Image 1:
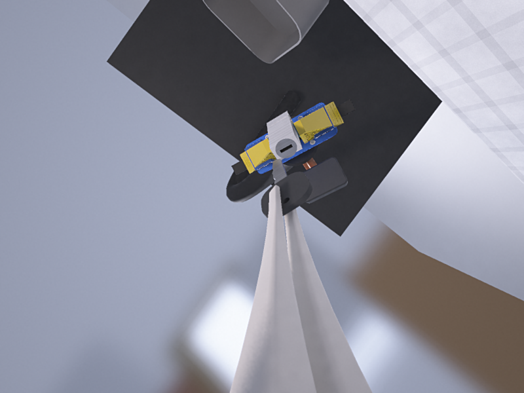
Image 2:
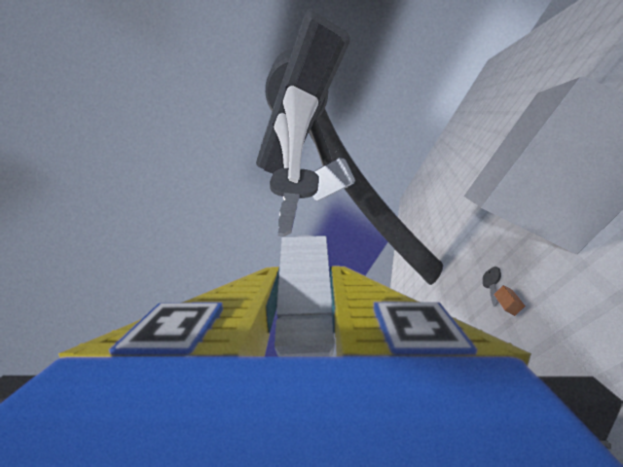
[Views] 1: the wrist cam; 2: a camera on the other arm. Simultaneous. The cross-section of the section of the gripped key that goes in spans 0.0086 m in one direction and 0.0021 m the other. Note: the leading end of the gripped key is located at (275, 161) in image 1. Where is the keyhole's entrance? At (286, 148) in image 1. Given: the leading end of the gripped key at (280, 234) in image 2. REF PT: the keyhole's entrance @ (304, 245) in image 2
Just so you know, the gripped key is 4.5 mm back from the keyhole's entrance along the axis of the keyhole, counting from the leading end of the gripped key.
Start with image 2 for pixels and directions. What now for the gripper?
Tilt the gripped key's back end 7° left and 7° towards the camera, pivoting on its tip. Twist it 3° clockwise, as seen from its back end. Move the gripped key 0.010 m right and 0.002 m away from the camera. Then slide it straight in.

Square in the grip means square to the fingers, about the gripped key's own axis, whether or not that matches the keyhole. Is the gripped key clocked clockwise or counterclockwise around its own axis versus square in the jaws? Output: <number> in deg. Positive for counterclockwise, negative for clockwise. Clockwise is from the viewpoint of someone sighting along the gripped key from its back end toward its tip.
-22
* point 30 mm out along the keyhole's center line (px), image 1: (292, 173)
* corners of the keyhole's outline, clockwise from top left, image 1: (279, 150), (291, 143), (292, 146), (281, 153)
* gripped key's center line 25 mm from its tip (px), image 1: (279, 177)
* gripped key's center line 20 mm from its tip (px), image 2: (288, 208)
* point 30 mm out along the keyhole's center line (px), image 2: (303, 199)
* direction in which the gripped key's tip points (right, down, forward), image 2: [-0.07, 0.65, -0.76]
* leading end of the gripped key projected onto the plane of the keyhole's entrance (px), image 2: (280, 242)
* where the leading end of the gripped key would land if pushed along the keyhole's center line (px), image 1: (274, 158)

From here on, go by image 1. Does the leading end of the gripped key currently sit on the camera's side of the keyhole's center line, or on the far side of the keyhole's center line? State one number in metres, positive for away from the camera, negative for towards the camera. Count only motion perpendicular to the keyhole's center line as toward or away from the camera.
+0.006

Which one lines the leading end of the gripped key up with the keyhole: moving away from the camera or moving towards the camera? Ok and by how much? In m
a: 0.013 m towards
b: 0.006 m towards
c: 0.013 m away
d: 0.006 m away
b
